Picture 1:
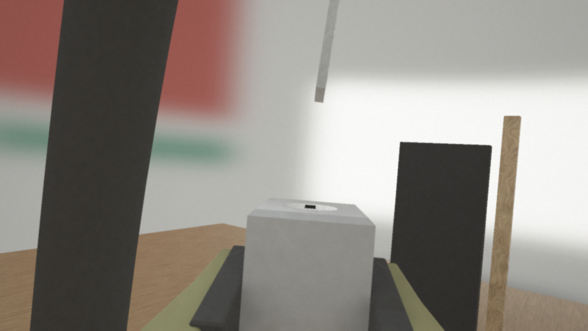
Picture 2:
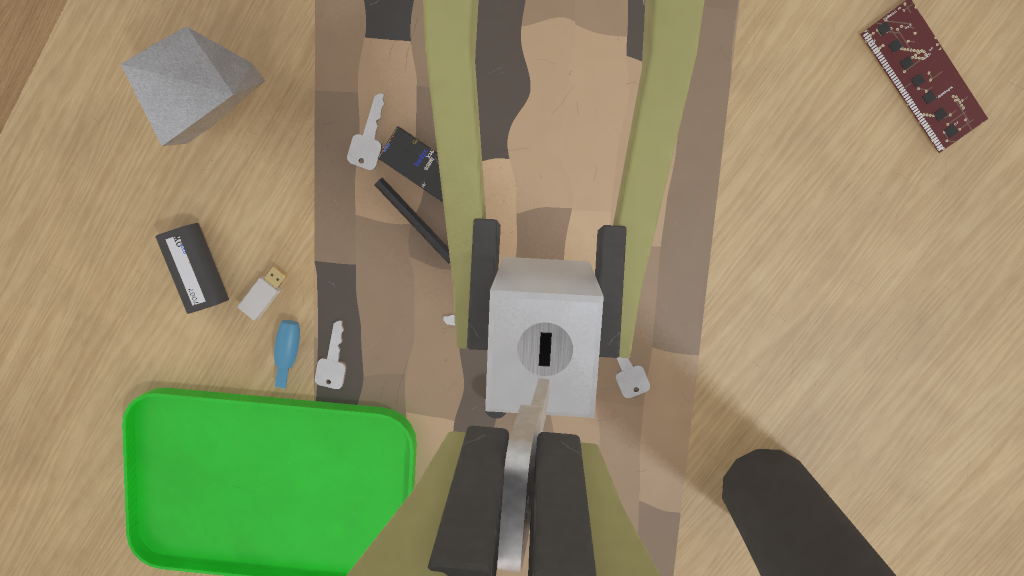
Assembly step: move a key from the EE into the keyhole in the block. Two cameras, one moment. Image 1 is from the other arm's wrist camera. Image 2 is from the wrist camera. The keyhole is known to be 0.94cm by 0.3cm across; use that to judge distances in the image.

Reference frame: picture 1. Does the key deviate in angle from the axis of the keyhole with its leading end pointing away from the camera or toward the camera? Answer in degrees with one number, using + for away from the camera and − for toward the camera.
0
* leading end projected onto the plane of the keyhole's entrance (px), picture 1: (311, 206)
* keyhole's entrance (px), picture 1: (310, 206)
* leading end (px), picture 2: (543, 393)
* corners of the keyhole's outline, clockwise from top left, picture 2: (540, 332), (551, 332), (549, 366), (538, 365)
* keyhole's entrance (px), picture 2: (545, 349)
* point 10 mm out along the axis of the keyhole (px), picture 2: (545, 360)
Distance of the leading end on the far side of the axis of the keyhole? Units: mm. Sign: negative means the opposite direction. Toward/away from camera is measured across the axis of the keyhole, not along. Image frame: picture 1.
+2
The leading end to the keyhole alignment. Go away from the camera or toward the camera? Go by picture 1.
toward
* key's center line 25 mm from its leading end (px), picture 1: (333, 11)
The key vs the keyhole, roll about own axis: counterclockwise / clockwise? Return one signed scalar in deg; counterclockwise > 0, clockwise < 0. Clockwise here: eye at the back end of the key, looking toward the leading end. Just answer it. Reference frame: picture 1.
-1
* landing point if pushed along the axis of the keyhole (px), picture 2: (544, 354)
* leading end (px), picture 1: (318, 101)
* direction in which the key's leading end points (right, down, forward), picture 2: [0.13, -0.19, 0.97]
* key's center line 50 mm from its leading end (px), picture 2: (515, 507)
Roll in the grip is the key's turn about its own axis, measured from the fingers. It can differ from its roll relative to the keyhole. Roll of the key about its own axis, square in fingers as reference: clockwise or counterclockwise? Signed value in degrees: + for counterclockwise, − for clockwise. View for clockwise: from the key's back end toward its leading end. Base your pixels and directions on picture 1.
0
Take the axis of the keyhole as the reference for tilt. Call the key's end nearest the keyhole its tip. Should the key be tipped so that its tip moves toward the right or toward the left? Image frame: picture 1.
Its tip should move toward the right.
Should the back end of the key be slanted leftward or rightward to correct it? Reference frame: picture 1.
It should be slanted leftward.
